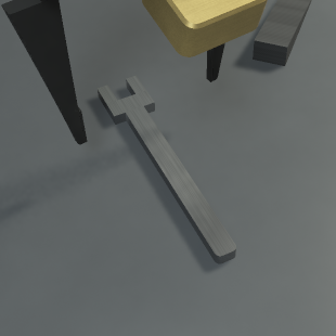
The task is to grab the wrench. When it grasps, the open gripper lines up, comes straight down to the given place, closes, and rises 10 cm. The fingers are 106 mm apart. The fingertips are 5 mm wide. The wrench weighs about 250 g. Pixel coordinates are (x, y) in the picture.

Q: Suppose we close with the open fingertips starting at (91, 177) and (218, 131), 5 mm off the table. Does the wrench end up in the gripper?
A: Yes.
